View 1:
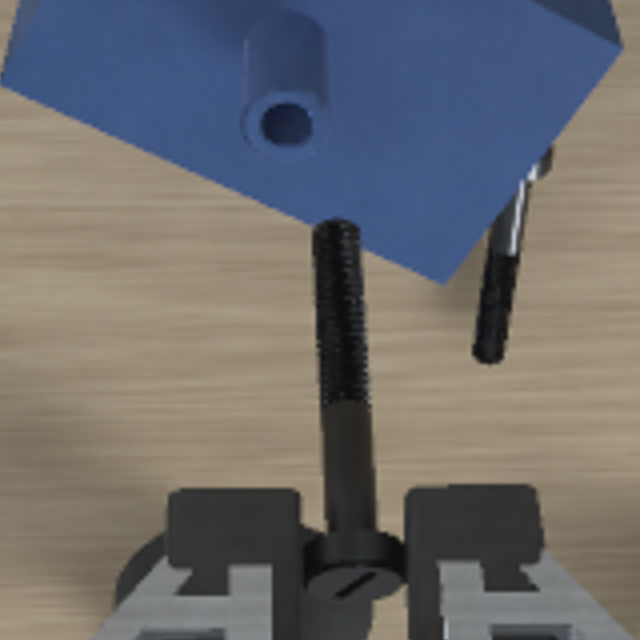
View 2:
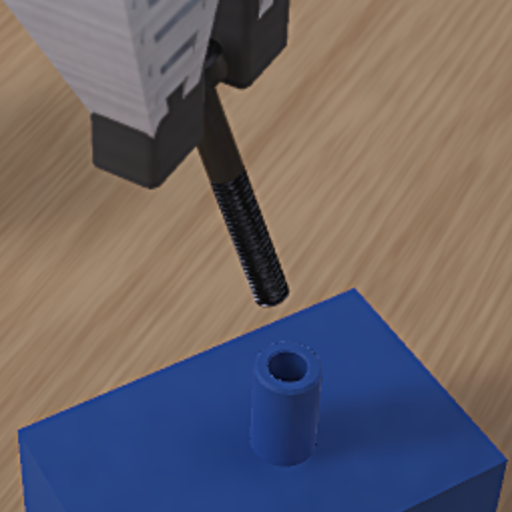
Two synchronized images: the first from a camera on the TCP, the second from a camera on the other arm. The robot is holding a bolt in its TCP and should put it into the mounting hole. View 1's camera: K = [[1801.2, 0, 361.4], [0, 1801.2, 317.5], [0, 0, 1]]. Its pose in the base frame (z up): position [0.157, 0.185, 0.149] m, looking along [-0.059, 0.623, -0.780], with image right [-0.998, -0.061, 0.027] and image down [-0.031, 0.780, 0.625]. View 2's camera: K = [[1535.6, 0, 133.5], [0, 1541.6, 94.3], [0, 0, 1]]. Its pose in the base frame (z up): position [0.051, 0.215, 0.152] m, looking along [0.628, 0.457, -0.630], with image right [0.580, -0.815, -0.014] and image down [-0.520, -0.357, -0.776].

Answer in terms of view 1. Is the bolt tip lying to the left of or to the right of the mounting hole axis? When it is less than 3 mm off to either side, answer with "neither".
Right

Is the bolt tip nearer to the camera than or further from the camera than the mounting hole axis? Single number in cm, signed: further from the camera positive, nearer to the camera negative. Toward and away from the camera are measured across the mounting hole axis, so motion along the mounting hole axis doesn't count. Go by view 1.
0.05

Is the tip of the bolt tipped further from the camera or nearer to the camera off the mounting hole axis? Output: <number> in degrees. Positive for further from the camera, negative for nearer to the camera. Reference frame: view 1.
-20.7

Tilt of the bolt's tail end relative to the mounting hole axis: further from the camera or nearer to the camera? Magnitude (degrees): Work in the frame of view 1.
Further, 20.7°

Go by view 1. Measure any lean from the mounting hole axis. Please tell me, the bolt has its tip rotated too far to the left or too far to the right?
Too far to the left.

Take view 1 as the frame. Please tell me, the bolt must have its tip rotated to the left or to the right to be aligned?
To the right.
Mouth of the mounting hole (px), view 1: [286, 126]
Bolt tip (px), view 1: [336, 231]
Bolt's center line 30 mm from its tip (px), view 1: [355, 582]
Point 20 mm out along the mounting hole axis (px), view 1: [284, 266]
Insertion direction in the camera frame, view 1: [-0.03, -0.62, 0.78]
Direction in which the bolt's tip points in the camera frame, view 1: [-0.05, -0.86, 0.51]
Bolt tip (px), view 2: [272, 296]
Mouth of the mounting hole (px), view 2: [288, 365]
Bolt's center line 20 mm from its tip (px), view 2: [215, 142]
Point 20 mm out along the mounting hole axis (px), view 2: [297, 238]
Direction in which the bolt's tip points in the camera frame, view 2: [0.33, 0.83, 0.46]
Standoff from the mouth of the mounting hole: 1.46 cm
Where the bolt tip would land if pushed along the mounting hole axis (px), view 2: [266, 387]
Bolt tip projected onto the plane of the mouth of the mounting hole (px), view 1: [333, 131]

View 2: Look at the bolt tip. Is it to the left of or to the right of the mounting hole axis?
Left

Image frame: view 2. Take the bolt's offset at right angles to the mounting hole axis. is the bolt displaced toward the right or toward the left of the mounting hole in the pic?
toward the left

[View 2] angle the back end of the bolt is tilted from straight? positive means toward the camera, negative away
-7.5°

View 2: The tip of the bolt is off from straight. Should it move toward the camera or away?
away
